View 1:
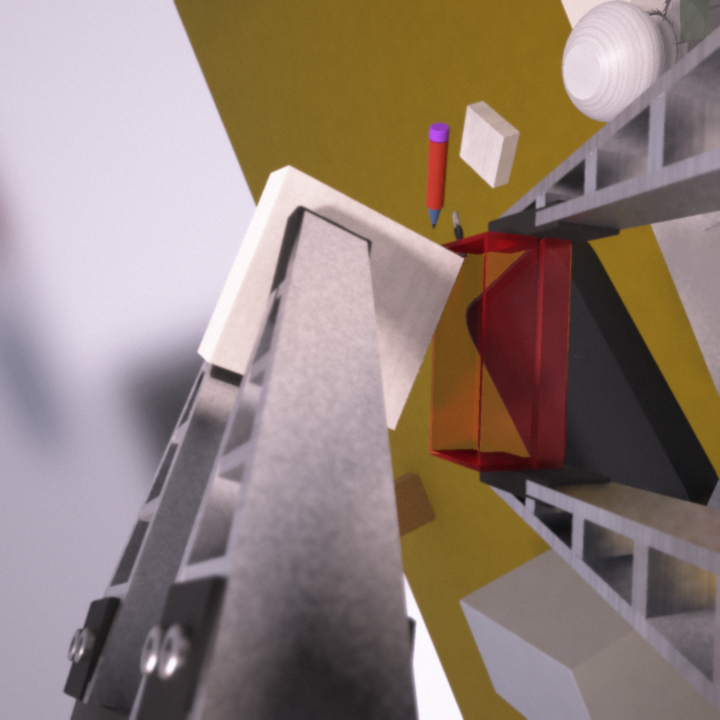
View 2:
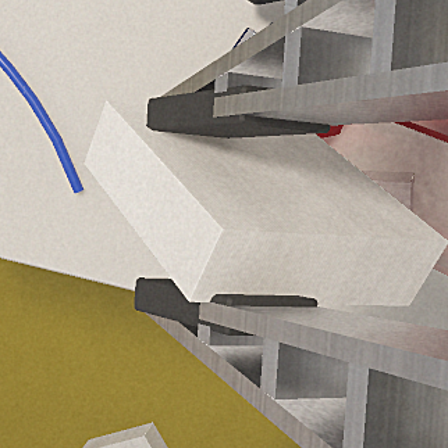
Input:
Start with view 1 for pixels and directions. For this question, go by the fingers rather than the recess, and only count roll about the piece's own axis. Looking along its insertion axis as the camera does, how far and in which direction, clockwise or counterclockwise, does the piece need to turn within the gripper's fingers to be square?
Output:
It needs to turn 31° counterclockwise in the fingers.
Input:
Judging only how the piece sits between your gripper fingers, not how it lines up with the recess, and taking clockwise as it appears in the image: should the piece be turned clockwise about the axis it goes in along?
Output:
No
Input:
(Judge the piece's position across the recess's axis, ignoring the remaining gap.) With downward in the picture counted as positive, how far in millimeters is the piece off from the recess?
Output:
-2.2 mm
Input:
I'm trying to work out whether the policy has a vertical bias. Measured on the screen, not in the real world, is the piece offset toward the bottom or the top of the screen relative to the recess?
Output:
Top
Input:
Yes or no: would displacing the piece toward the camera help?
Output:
Yes
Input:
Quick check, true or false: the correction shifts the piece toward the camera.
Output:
True
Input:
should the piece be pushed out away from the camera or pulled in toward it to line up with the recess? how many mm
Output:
pulled in toward the camera, 4.5 mm
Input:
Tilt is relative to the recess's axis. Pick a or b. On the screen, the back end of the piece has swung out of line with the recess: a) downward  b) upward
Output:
b
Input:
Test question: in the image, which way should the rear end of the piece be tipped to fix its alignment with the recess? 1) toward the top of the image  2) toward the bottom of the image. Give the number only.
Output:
2
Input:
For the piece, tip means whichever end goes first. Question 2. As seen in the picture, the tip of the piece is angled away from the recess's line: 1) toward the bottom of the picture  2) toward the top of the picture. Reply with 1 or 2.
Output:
1
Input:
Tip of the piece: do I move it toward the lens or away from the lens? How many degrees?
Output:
Toward the lens, 4°
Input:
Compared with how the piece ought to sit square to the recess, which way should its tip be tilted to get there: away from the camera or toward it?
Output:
Toward it
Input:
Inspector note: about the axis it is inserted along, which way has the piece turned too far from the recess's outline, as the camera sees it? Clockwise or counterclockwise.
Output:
clockwise
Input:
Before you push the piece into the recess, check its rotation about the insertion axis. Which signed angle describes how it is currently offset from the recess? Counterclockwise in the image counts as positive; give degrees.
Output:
-7°
